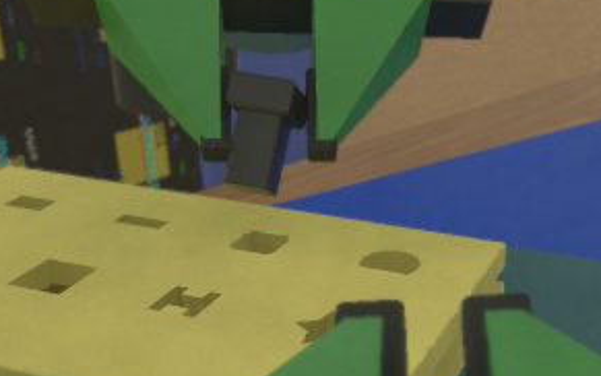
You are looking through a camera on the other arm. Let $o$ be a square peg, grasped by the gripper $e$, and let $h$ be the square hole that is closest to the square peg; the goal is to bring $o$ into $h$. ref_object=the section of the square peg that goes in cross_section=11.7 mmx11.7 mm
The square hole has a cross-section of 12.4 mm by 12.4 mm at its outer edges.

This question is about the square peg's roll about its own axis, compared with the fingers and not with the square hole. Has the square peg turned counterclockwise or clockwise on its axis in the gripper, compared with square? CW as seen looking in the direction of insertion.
Clockwise

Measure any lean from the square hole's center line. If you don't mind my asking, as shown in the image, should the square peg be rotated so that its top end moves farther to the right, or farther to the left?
Its top end should move 16° farther to the left.

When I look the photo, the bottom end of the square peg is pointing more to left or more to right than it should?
left

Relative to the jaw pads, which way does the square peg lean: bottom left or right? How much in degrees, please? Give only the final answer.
13° left

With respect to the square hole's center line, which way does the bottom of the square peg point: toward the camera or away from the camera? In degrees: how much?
29° toward

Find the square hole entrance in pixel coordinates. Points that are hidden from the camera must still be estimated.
(260, 241)

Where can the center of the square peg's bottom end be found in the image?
(249, 189)

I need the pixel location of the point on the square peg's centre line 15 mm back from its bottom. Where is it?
(262, 132)

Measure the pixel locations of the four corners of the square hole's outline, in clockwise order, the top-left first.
(227, 247), (251, 229), (293, 236), (270, 254)

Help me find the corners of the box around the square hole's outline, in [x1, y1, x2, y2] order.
[227, 229, 293, 254]

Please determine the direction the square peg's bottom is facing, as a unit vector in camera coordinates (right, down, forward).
[-0.19, 0.98, -0.09]

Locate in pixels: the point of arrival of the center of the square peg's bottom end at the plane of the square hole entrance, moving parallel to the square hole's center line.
(254, 243)
